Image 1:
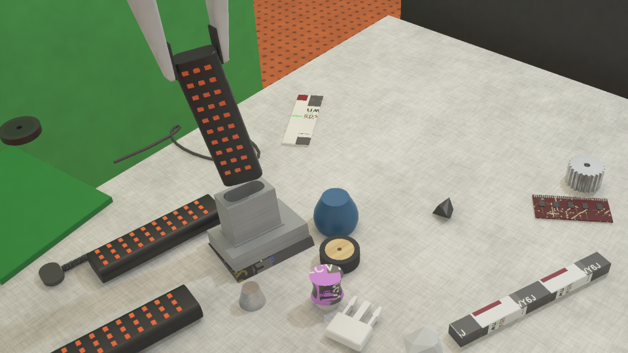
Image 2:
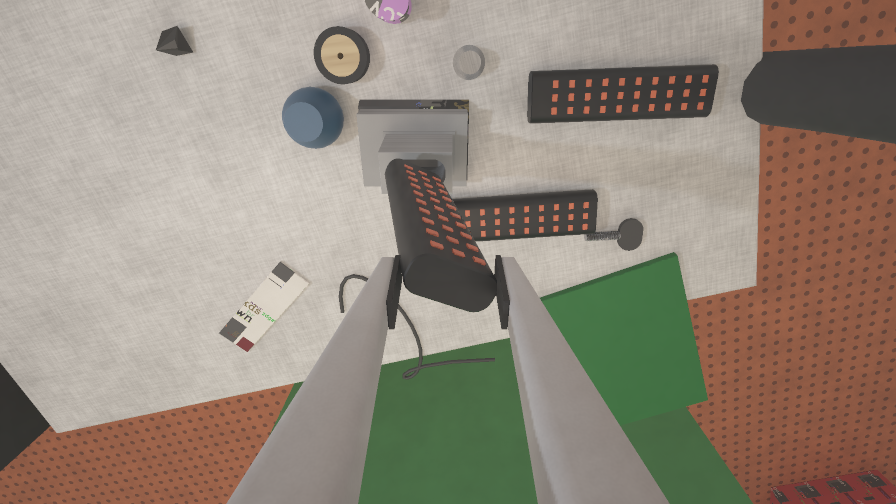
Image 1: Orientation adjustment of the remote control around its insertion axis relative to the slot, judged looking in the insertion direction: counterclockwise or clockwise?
counterclockwise

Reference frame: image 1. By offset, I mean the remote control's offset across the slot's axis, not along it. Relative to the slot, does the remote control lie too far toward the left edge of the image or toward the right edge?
It lies too far toward the right edge.

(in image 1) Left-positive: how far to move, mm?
1.6 mm

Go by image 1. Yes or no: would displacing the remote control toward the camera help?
No

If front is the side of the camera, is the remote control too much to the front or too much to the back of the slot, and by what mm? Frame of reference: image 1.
Too much to the front, 2.6 mm.

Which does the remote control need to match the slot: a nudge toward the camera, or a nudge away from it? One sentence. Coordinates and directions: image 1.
It needs a nudge away from the camera.

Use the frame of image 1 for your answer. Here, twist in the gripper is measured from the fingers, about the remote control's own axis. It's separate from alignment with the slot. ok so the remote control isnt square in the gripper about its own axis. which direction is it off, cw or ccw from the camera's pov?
cw

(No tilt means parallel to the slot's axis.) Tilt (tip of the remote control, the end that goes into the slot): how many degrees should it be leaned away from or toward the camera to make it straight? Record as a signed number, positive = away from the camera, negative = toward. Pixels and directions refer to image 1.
-8°

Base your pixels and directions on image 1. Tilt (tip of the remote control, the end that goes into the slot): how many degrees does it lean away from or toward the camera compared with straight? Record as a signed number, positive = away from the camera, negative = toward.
8°

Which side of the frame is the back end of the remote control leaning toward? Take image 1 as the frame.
Left

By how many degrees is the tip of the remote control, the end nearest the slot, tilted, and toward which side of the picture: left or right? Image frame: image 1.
8° to the right
